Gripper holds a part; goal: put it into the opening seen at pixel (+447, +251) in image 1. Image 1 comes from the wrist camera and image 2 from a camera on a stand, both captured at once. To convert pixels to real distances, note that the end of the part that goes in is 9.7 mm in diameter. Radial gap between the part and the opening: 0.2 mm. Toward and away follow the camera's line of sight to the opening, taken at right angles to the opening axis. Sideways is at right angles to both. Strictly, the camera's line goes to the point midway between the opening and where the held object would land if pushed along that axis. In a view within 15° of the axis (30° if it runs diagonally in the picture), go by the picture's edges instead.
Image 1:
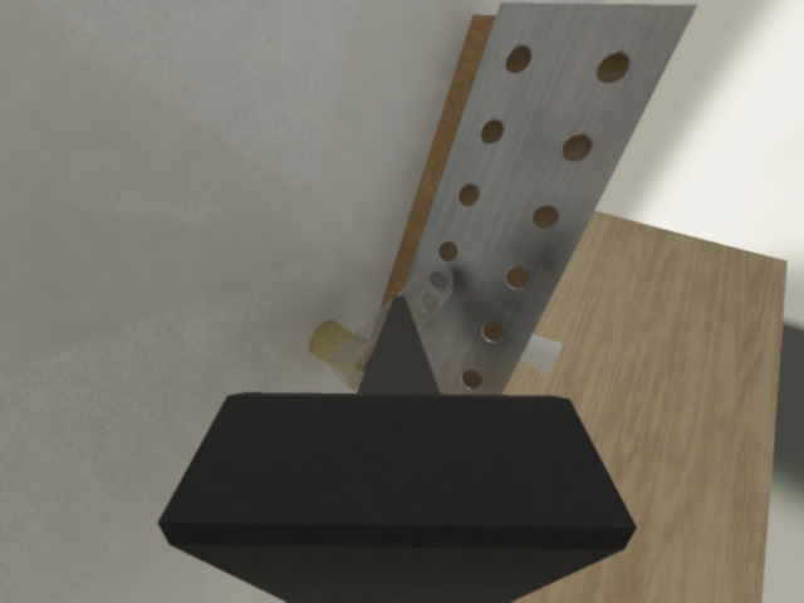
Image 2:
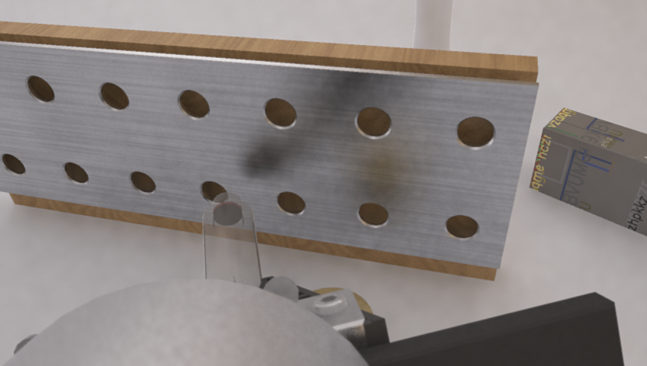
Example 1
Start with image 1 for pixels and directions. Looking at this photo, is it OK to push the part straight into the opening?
Not yet. Swing the part's tail end 22 degrees up in the image and 14 degrees toward the camera, pivoting on its tip. Shift the part 11.9 mm up in the image and 0.6 mm away from the camera. Then guide it straight in.
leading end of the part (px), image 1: x=444, y=275
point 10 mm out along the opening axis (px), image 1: x=441, y=251
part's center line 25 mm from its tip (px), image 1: x=417, y=302
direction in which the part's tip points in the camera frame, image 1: [0.56, -0.50, 0.66]
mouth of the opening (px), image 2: x=213, y=193
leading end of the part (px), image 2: x=226, y=202
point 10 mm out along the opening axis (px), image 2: x=202, y=211
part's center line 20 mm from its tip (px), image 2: x=230, y=245
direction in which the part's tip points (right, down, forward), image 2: [-0.19, -0.63, 0.75]
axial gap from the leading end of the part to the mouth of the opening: 10.1 mm
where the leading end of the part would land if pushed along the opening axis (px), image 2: x=238, y=184
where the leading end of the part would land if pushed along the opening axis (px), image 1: x=450, y=274
